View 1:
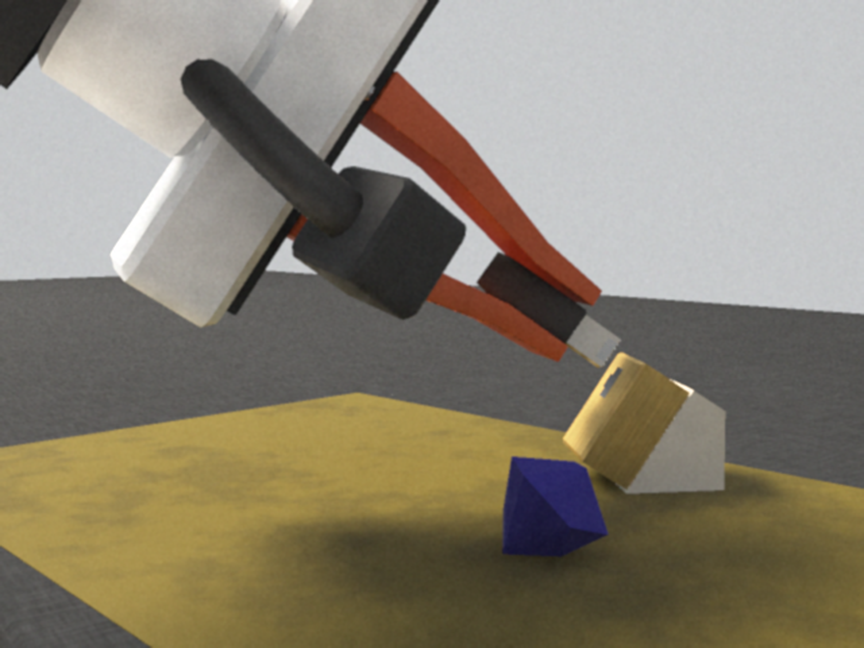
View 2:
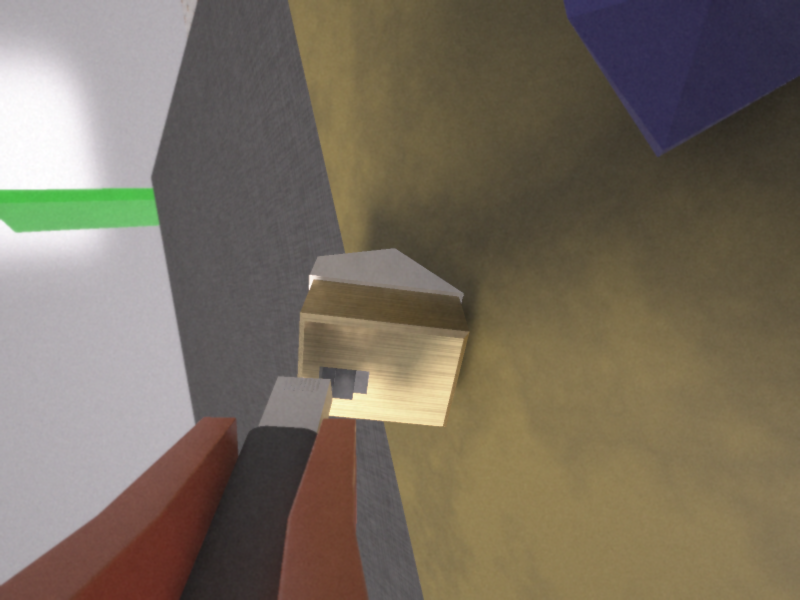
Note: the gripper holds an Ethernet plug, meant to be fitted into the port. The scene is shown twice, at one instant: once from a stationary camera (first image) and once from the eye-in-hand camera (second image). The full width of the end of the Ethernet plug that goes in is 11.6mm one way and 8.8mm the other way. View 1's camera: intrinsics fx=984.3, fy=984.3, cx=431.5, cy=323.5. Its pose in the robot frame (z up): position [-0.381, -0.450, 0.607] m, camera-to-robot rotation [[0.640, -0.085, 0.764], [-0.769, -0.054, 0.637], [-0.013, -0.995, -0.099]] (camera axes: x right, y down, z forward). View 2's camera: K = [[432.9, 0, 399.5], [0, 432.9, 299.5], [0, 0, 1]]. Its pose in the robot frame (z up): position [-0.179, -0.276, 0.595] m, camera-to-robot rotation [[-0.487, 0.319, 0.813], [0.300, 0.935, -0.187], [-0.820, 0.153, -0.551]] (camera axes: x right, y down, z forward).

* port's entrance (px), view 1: [611, 382]
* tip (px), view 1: [609, 354]
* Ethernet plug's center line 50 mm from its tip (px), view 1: [491, 270]
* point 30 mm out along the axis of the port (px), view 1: [539, 336]
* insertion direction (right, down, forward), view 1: [0.84, 0.53, 0.12]
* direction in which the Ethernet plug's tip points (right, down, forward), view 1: [0.81, 0.58, -0.03]
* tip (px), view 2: [306, 387]
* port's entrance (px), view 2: [343, 380]
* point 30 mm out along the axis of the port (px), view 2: [326, 484]
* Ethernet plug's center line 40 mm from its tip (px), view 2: [243, 587]
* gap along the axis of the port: 6.4 mm
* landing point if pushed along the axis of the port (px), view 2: [311, 370]
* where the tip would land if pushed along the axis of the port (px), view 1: [625, 364]
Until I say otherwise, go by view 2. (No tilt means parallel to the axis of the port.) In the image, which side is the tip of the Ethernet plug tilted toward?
Right
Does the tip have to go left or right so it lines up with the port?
right
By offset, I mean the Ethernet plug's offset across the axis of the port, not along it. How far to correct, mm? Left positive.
-8.1 mm
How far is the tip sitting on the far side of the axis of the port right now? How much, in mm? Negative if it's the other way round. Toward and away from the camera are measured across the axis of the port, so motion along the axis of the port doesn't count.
-1.1
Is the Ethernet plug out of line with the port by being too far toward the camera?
Yes
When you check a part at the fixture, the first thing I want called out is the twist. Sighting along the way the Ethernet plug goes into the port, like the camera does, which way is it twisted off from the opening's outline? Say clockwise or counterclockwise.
counterclockwise
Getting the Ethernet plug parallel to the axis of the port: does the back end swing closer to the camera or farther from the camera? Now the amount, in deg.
closer, 9°
